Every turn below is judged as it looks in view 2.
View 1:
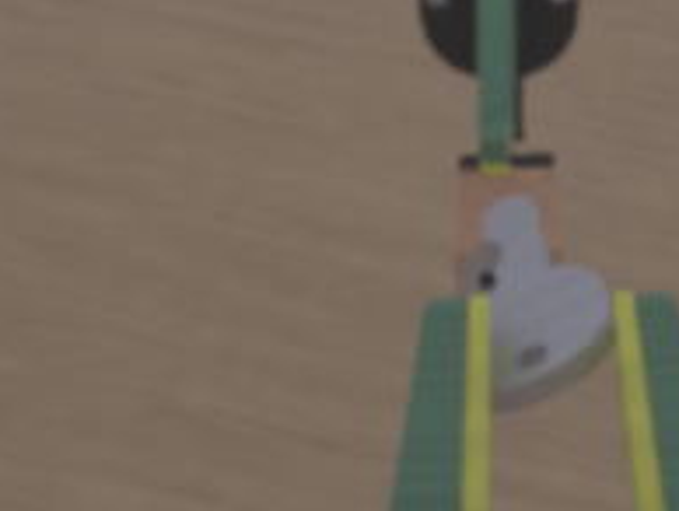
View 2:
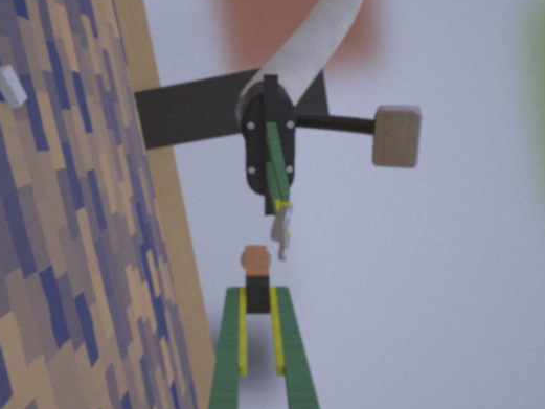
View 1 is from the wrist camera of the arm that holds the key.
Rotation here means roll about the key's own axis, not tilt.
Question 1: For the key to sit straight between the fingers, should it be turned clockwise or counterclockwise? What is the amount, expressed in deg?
23 deg counterclockwise
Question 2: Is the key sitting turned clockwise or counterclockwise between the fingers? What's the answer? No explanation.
Clockwise
